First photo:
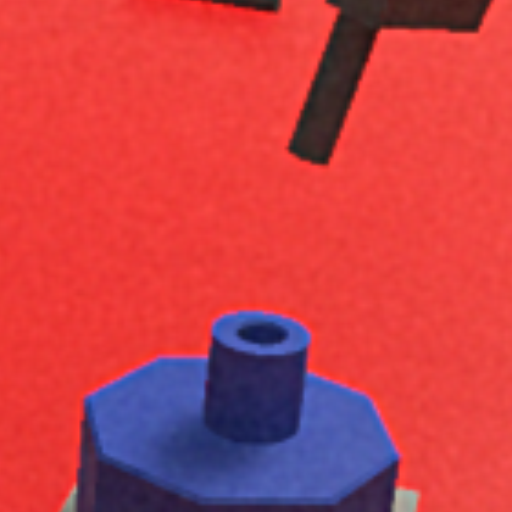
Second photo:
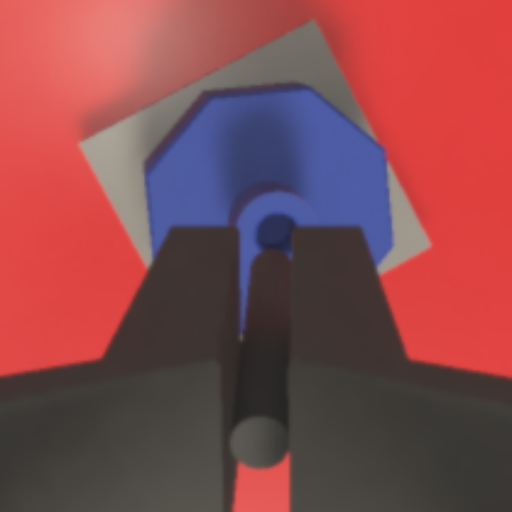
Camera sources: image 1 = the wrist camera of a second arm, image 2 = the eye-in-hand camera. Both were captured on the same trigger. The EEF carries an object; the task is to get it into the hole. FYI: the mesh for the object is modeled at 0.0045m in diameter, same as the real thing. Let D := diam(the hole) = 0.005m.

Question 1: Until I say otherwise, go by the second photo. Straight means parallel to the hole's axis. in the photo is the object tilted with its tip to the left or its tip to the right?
right
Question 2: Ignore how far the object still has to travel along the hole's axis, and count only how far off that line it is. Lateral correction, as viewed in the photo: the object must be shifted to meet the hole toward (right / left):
Right
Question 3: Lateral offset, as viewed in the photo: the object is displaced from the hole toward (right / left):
Left
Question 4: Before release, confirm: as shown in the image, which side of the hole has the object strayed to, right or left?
Left
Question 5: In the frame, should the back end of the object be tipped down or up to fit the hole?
up
